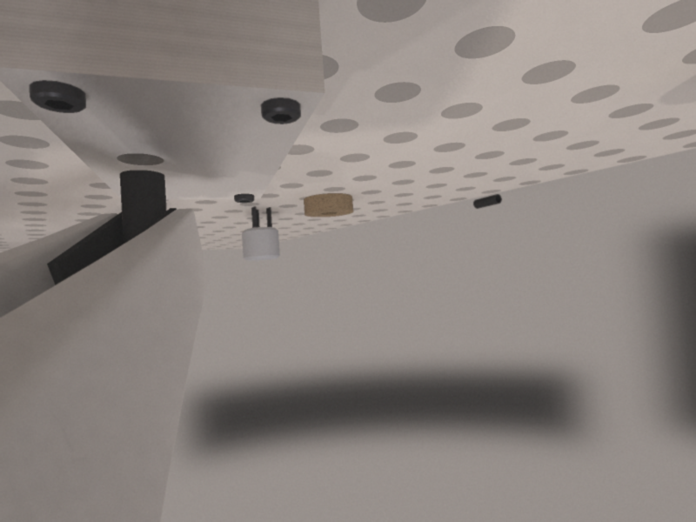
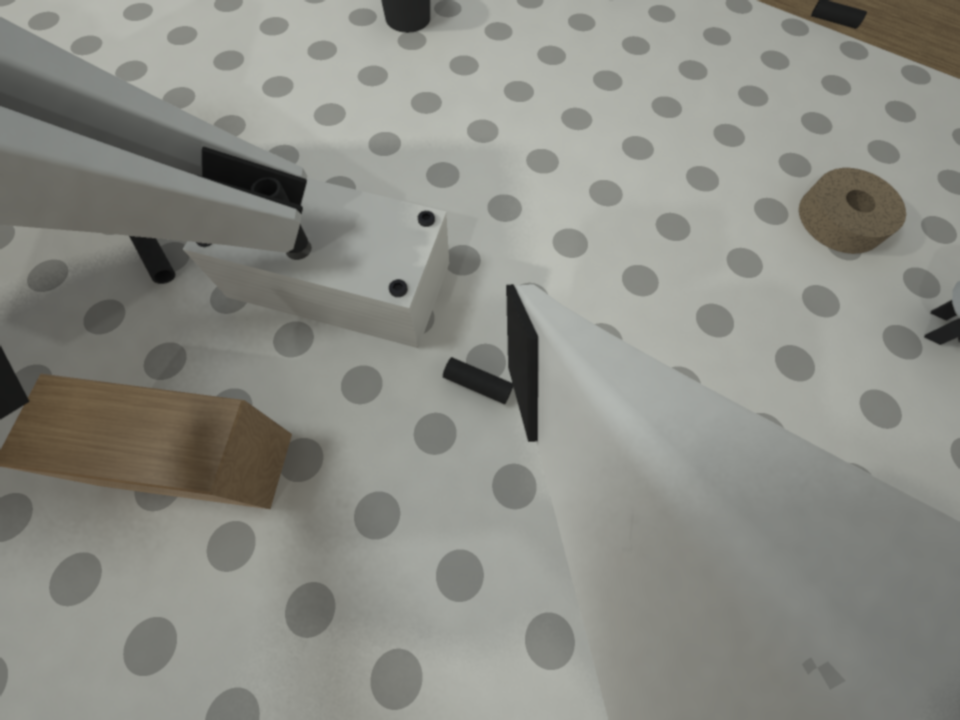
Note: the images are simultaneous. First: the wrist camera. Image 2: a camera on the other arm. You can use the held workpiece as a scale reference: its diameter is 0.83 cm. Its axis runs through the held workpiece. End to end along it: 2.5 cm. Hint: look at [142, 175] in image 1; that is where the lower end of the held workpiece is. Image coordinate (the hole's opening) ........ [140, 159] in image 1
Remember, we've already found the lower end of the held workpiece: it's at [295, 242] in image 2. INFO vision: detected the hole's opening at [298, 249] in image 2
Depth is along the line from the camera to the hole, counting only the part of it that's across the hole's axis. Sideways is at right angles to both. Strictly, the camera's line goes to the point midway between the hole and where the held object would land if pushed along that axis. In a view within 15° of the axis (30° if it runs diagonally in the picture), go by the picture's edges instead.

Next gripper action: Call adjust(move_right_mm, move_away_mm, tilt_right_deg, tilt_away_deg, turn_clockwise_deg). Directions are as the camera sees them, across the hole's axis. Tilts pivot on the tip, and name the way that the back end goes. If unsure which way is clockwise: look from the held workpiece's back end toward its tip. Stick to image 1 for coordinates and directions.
adjust(-0.2, 0.1, 0, 0, 0)
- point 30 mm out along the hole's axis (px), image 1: [149, 305]
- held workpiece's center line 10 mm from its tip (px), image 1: [145, 223]
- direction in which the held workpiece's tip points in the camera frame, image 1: [-0.07, -1.00, 0.03]
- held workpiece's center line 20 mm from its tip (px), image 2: [272, 199]
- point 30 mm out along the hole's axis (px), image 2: [262, 183]
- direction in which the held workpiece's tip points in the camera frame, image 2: [-0.03, 0.39, 0.92]
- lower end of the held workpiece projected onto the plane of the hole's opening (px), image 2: [298, 248]
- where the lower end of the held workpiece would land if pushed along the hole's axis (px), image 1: [141, 159]
